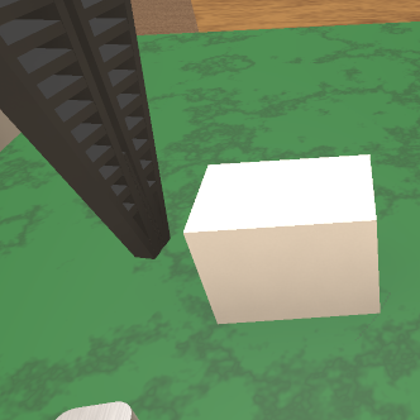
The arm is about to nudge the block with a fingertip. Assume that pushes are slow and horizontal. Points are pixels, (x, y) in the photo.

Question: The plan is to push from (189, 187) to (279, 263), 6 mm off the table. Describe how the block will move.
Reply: It slides, and turns counterclockwise by about 20° (seen from above).
